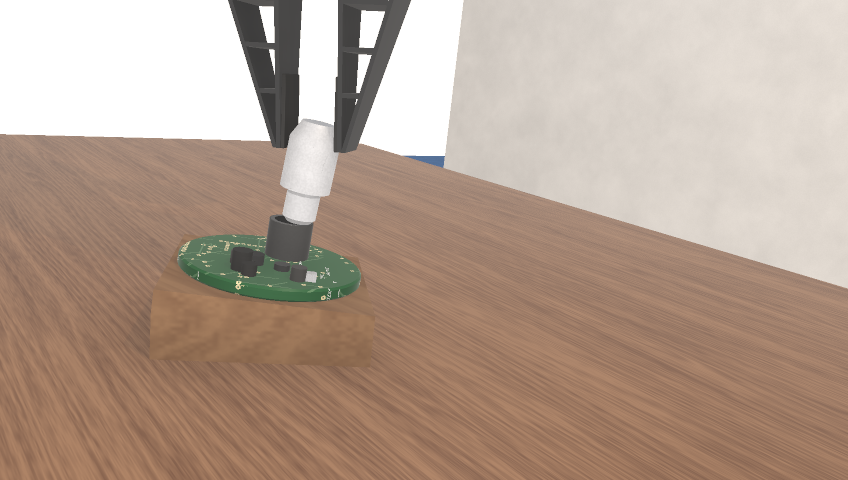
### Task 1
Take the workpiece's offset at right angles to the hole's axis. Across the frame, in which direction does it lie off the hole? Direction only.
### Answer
right
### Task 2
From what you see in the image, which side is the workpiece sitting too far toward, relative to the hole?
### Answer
The right
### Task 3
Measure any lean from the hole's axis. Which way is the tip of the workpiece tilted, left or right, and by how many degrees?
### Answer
Left, 3 degrees
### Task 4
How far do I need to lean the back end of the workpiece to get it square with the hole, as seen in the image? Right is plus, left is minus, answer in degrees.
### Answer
-3°
